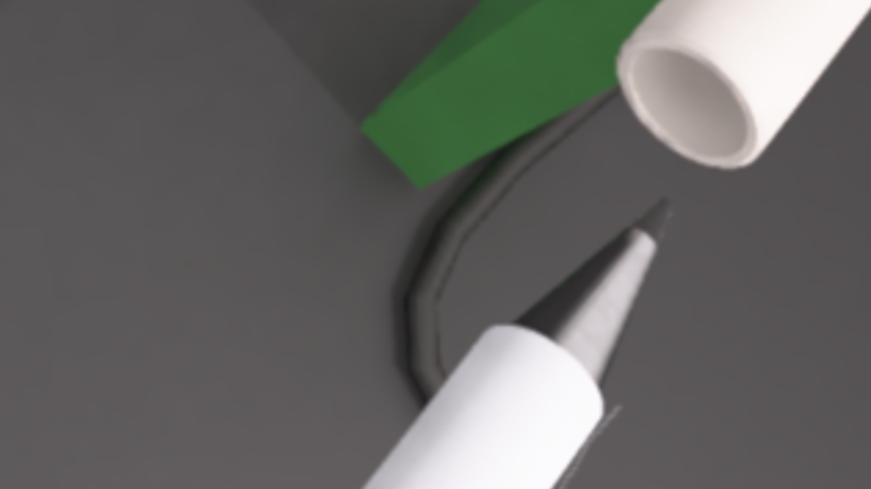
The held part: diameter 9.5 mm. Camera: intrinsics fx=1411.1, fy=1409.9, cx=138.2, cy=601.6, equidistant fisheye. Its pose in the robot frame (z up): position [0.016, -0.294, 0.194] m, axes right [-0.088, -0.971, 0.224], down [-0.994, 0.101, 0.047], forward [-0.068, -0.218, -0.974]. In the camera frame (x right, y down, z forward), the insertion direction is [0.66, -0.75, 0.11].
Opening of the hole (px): (687, 103)
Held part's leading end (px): (667, 202)
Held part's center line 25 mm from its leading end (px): (485, 451)
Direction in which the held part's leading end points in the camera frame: [0.62, -0.76, 0.20]
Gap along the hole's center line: 7.5 mm
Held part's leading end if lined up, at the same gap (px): (635, 167)
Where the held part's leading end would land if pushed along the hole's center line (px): (718, 138)
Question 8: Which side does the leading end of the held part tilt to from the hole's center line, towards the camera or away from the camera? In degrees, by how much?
Away, 5°
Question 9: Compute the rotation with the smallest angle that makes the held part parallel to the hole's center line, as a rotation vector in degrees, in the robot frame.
[-4, -4, -1]
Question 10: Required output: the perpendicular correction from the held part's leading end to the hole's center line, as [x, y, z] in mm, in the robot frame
[2.6, 2.4, -0.2]
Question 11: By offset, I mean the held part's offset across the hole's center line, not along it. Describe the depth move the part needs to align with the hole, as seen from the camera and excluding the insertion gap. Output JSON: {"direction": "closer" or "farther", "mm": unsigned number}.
{"direction": "closer", "mm": 0.8}
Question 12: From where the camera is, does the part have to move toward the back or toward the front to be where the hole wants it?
front
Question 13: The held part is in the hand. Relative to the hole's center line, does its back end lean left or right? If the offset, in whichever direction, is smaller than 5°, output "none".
none
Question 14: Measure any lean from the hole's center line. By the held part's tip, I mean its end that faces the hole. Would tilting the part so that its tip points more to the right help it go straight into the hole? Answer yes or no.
yes
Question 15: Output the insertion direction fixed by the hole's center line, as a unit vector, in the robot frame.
[0.68, -0.74, 0.00]
